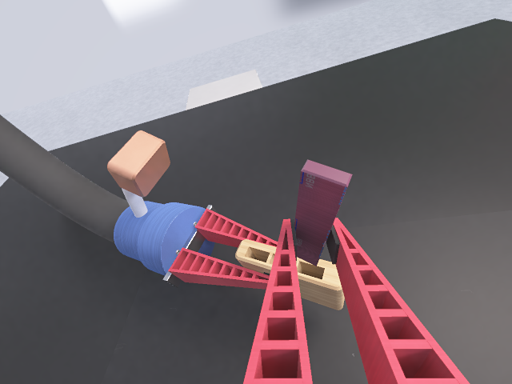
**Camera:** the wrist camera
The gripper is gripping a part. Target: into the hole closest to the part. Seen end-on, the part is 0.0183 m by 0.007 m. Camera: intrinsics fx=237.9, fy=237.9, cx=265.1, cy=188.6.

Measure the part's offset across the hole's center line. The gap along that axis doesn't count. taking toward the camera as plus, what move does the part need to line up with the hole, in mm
-1.8 mm
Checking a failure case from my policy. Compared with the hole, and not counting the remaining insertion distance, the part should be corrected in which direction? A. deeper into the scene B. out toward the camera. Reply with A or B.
A
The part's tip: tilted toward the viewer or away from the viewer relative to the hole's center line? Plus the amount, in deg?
4° away
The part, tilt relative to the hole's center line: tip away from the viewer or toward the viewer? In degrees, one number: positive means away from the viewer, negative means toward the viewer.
4
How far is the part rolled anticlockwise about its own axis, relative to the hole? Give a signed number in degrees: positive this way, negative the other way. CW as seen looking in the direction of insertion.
-6
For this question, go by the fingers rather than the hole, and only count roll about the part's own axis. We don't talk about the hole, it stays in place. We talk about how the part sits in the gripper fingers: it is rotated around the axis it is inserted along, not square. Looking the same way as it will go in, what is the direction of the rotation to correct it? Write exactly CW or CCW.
CCW
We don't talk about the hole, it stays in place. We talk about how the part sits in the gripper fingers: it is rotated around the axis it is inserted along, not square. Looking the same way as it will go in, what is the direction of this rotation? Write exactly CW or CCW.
CW
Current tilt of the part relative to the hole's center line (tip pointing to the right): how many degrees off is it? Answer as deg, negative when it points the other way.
-11
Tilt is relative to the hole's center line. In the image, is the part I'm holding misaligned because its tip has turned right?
No
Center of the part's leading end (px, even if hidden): [305, 255]
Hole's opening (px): [310, 269]
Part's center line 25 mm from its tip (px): [309, 239]
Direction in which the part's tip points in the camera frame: [0.04, 0.60, 0.80]
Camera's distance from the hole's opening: 19.7 cm
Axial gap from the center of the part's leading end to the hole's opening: 30.5 mm
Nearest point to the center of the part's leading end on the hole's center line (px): [305, 253]
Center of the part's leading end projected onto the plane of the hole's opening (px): [309, 272]
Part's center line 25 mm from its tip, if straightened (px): [300, 238]
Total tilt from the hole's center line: 12°
